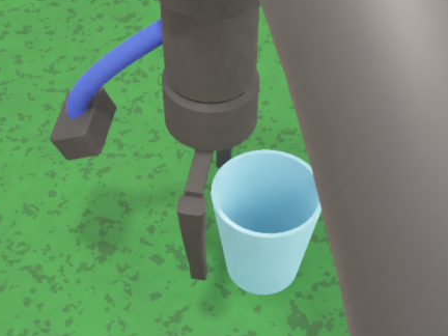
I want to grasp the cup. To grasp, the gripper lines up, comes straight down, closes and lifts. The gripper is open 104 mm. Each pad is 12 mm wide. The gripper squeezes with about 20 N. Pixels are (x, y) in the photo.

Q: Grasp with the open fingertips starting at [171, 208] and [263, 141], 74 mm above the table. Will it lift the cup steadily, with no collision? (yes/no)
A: no
